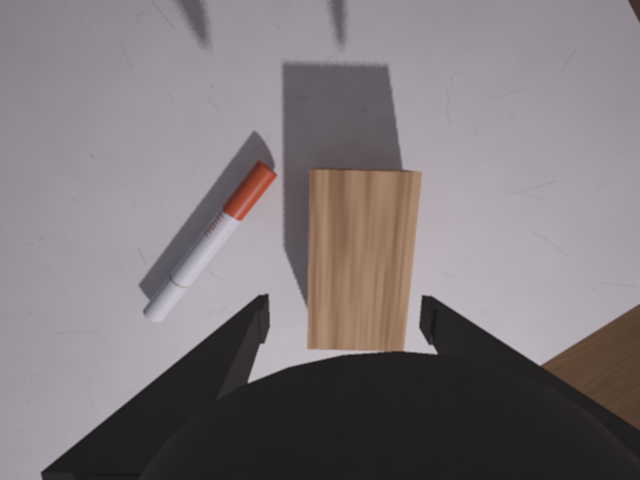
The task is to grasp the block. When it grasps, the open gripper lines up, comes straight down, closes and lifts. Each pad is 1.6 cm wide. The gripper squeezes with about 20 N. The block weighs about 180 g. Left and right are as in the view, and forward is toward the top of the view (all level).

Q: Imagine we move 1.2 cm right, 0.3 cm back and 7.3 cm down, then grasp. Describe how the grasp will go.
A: It's held firmly, and lifts cleanly.

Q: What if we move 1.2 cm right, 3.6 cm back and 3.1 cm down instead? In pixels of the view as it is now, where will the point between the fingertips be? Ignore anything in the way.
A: [360, 342]

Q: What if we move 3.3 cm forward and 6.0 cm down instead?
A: [339, 214]
